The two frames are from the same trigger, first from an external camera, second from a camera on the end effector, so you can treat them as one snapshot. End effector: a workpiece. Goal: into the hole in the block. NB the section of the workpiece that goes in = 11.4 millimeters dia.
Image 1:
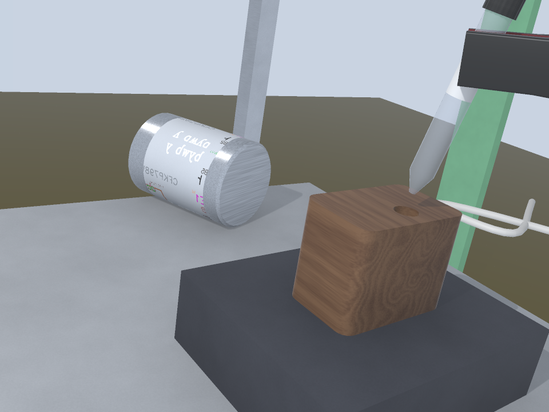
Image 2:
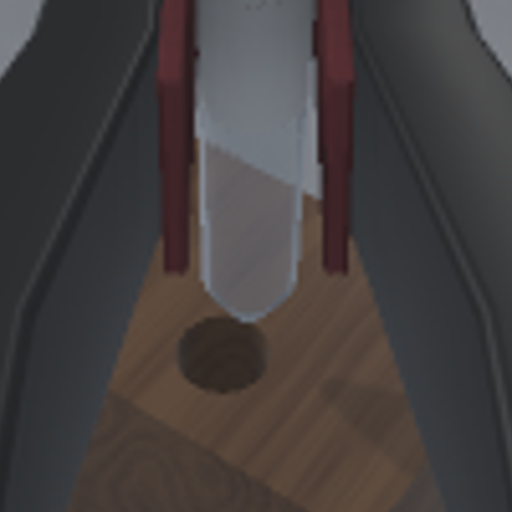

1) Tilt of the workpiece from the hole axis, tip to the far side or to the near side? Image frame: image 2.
Far side

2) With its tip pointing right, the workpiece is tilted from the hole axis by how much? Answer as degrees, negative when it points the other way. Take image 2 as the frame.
0

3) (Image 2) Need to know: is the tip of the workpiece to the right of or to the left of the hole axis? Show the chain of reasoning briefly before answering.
Tip at (248, 313), hole at (223, 353)
Gap along the axis ≈ 8.1 mm
Pushed straight in, it lands at (248, 356)
Its miss has a component of 25.5 px right
Scale that way ≈ 7.95 px/mm
Offset = 25.5 / 7.95 = 3.2 mm
=> Right
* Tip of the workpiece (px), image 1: (412, 192)
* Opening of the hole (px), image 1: (406, 211)
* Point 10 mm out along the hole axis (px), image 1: (411, 190)
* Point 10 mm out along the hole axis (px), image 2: (222, 300)
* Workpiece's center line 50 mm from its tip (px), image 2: (254, 68)
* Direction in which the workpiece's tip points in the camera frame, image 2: [-0.01, 0.70, 0.72]
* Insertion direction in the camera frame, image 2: [0.00, 0.83, 0.56]
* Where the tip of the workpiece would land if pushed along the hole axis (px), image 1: (408, 209)

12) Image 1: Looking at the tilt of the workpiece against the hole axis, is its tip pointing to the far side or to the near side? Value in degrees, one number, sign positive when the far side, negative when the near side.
0
